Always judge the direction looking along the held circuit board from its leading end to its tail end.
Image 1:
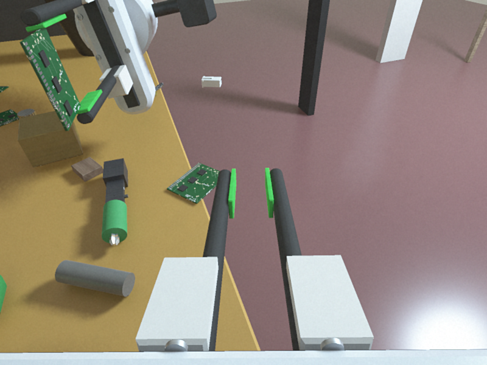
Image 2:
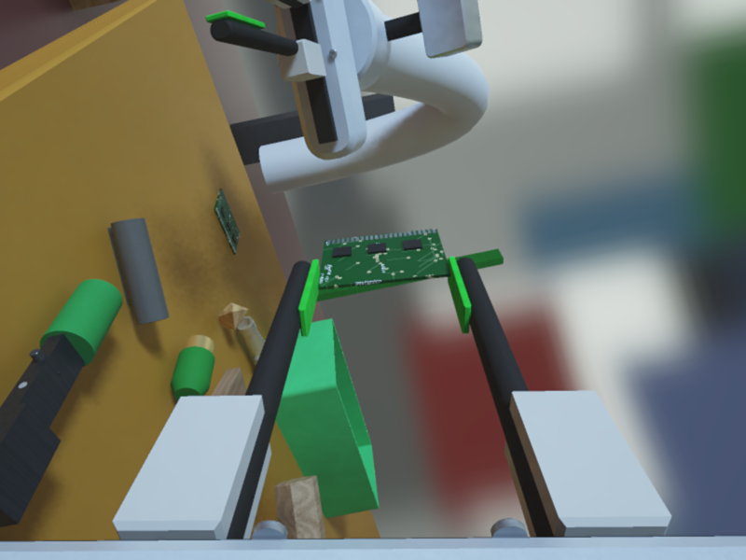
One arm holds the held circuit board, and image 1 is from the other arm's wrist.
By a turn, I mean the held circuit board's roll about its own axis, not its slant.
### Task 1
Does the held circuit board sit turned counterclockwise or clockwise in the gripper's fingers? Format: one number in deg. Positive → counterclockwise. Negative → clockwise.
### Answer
-4
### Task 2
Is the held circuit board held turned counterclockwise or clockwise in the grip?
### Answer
clockwise
